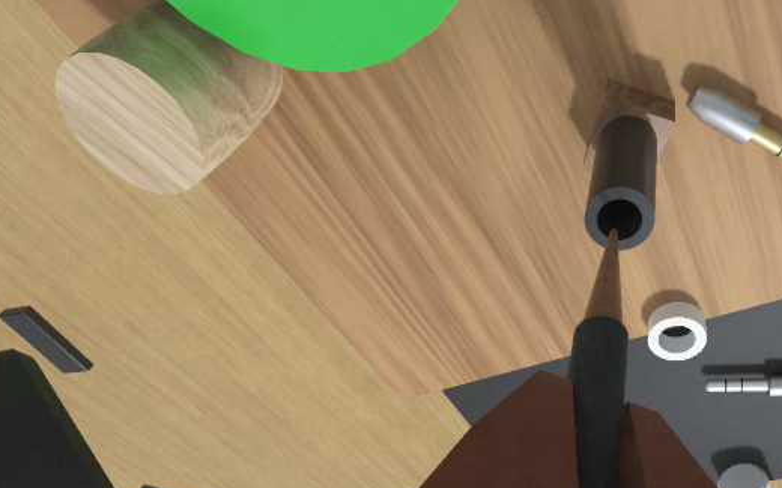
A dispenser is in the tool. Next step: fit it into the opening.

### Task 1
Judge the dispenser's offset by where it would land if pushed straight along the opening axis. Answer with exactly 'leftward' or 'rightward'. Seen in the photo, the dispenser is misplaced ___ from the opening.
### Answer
leftward
